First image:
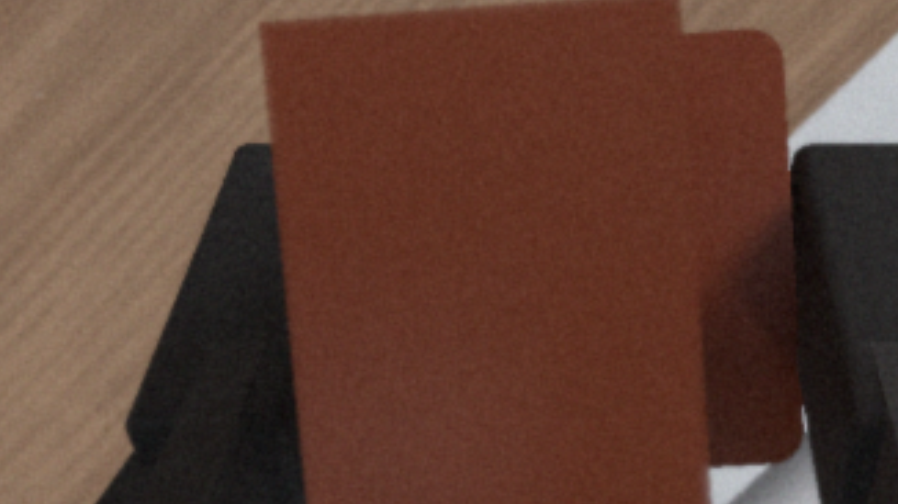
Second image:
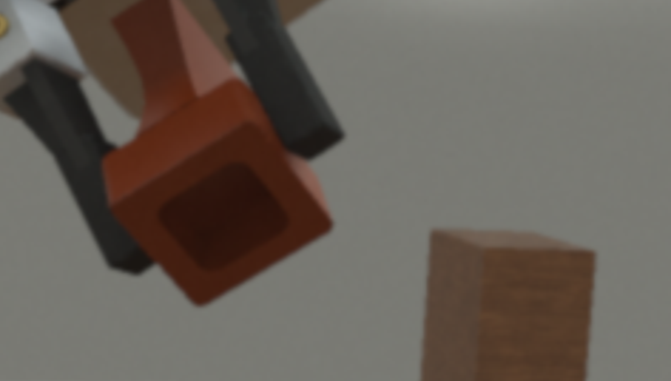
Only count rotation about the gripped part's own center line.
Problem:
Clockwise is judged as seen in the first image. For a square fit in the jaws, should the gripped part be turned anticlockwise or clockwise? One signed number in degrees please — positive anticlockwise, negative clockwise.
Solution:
-4

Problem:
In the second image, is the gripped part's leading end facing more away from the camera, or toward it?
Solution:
toward
